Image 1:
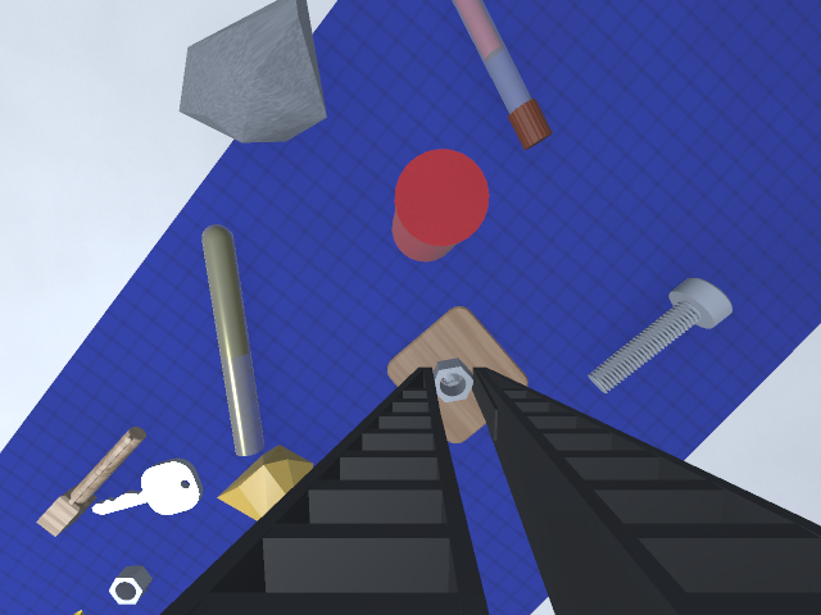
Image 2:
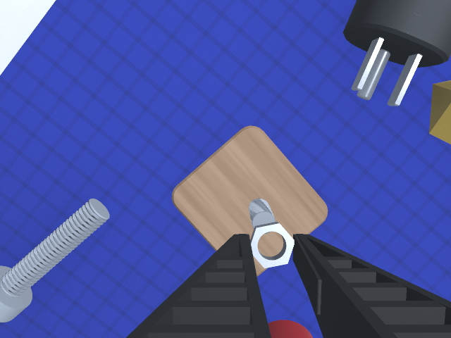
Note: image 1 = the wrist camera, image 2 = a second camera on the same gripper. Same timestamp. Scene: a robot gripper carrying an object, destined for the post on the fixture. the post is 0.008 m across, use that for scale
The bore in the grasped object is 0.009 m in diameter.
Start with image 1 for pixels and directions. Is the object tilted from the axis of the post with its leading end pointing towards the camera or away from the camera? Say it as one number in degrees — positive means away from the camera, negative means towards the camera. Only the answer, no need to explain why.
-11
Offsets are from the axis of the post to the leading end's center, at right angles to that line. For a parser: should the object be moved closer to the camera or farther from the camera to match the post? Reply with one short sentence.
It should be moved farther from the camera.
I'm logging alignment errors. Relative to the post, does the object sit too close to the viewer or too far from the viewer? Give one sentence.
It sits too close to the viewer.
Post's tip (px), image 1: x=455, y=390
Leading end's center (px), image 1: x=450, y=375
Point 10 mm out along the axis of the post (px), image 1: x=458, y=400
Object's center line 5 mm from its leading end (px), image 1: x=452, y=382
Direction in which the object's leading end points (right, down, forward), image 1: [0.00, -0.33, 0.95]
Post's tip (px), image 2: x=263, y=222
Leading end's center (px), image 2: x=269, y=242
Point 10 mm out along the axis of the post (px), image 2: x=266, y=232
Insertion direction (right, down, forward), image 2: [0.00, -0.16, 0.99]
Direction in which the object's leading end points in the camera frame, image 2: [0.00, 0.04, 1.00]
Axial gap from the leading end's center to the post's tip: 1.5 mm
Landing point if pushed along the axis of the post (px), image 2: x=269, y=241
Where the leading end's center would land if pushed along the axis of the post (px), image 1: x=450, y=373
